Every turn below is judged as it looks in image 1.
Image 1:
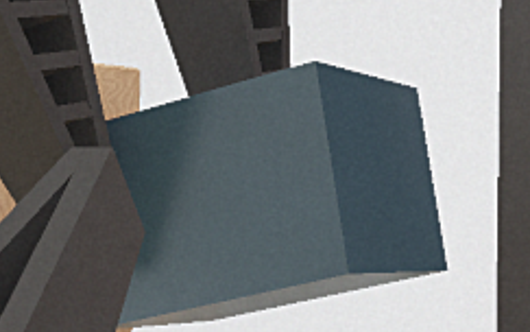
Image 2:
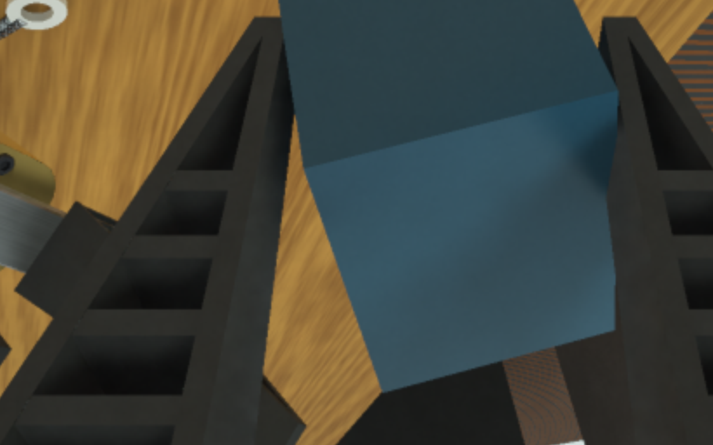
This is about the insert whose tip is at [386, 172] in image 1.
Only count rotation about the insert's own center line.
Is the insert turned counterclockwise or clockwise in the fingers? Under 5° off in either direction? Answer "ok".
clockwise
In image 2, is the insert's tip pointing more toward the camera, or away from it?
away
